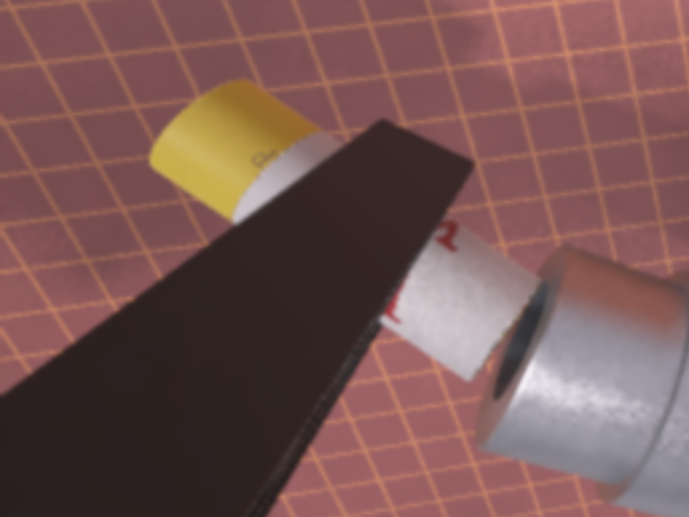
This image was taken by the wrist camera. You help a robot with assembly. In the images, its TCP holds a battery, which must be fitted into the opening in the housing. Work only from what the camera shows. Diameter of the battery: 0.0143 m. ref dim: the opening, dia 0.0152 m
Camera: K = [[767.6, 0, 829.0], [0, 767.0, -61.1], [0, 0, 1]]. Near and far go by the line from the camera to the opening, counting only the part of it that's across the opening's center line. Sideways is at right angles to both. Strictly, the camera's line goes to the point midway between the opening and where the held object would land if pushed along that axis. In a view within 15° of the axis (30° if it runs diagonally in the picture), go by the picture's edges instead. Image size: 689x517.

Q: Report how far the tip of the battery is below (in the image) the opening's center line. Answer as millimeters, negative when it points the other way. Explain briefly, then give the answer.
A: Leading end at [508, 330], opening at [521, 338]
Gap along the axis ≈ 2.1 mm
Pushed straight in, it lands at [523, 334]
Its miss has a component of 4.4 px up in the image
Scale that way ≈ 8.57 px/mm
Offset = 4.4 / 8.57 = 0.5 mm
=> -0.5

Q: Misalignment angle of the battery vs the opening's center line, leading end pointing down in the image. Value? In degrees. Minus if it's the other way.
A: 14

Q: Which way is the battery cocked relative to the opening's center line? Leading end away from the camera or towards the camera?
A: Towards

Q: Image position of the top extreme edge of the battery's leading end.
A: [544, 281]

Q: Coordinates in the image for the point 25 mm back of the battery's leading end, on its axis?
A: [356, 226]

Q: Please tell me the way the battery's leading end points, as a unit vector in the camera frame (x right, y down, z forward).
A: [0.82, 0.58, 0.02]

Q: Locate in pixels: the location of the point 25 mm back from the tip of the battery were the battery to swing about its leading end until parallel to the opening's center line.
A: [318, 270]
